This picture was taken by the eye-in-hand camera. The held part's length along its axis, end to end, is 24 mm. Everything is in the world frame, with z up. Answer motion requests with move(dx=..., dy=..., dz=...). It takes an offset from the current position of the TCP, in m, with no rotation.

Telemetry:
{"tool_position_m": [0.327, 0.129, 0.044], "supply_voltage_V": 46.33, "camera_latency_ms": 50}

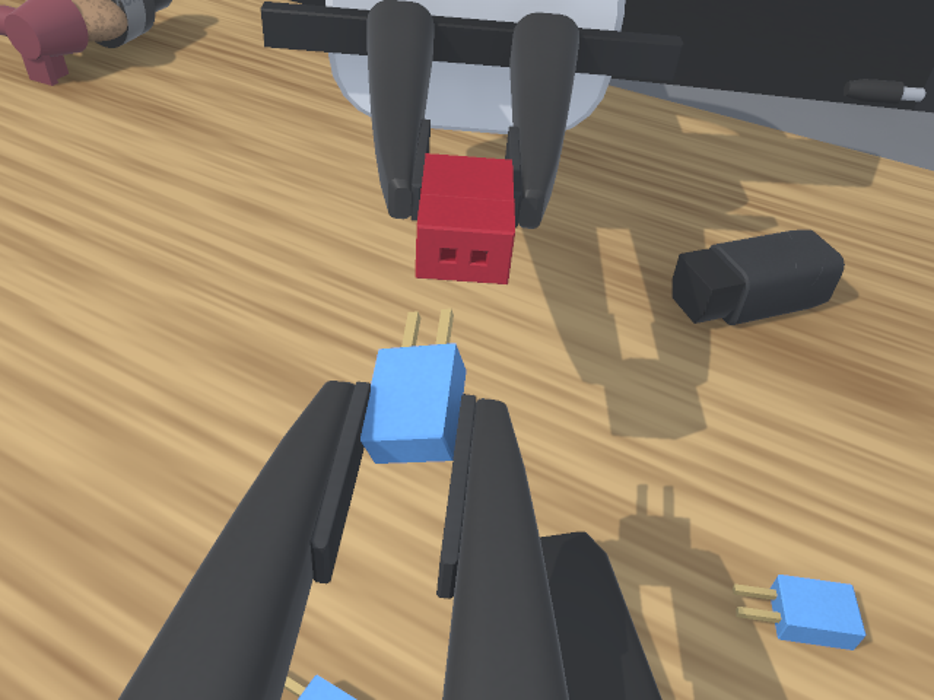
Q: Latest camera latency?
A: 50 ms
